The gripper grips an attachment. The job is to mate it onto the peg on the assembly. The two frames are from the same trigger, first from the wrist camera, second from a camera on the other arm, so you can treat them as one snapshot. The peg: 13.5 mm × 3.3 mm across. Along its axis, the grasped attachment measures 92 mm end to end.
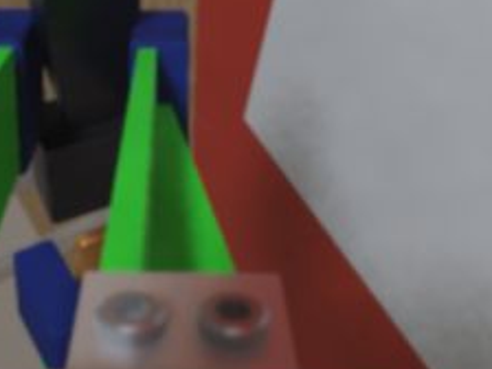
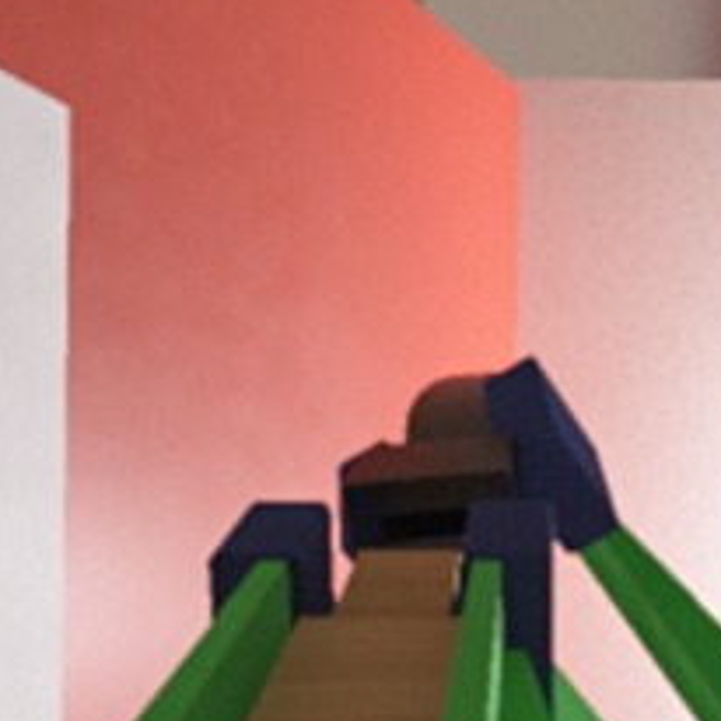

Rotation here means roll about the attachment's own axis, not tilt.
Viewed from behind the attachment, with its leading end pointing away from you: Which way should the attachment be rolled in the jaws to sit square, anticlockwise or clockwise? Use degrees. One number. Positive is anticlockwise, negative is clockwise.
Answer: -25

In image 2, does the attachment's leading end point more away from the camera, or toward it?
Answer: toward
